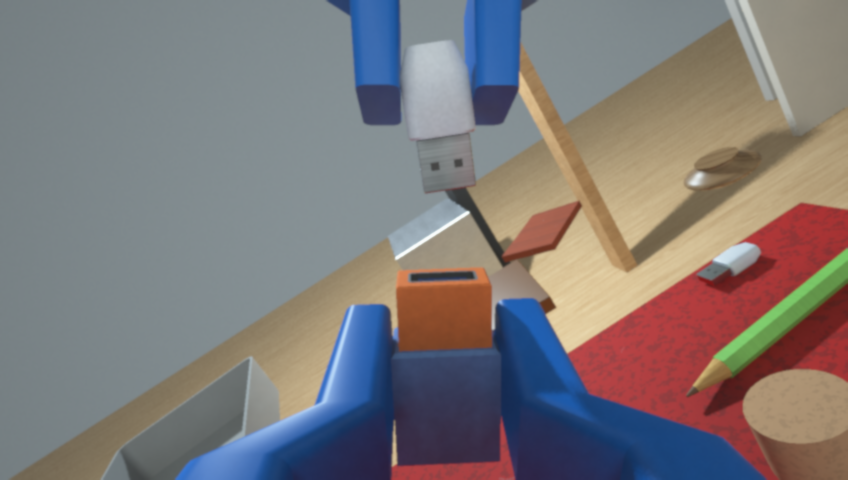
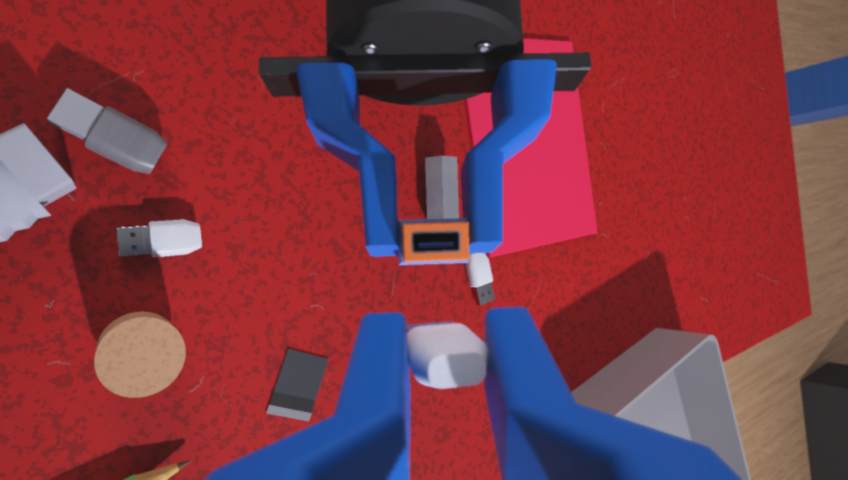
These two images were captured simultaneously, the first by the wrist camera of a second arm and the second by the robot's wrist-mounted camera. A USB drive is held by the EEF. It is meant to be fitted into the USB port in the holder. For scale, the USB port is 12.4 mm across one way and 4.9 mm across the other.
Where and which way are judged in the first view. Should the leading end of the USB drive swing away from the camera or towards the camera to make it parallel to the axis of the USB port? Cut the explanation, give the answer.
Away
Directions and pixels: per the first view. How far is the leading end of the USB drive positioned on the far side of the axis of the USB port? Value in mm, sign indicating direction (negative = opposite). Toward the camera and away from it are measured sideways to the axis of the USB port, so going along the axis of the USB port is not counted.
21.8
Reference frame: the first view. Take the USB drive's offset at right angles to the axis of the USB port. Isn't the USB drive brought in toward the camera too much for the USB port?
No
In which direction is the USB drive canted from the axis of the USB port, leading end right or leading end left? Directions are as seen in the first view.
Right
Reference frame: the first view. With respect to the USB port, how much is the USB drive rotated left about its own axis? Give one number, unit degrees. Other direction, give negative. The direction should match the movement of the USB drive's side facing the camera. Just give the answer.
-1.1
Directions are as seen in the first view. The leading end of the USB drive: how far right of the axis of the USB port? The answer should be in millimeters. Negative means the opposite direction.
2.0
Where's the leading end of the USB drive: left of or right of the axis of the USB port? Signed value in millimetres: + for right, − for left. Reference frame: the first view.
2.0
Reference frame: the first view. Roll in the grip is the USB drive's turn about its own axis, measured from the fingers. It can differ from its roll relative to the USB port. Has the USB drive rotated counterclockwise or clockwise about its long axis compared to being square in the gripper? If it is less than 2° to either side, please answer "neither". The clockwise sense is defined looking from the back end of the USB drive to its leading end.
neither
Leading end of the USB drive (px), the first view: (449, 188)
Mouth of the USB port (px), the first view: (442, 276)
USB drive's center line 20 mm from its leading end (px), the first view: (437, 99)
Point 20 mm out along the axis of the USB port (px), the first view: (439, 174)
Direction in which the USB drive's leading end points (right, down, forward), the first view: [0.15, 0.97, 0.21]
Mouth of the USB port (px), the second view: (436, 241)
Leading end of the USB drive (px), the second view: (429, 331)
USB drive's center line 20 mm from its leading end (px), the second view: (445, 353)
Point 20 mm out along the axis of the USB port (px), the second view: (441, 242)
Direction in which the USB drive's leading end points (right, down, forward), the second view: [-0.16, -0.04, 0.99]
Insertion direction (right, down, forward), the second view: [-0.04, 0.00, 1.00]
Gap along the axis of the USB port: 13.7 mm
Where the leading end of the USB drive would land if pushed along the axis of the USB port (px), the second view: (427, 322)
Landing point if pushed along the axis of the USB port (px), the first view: (450, 246)
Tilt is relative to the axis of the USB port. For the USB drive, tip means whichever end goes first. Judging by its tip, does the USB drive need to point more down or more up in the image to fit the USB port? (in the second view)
down
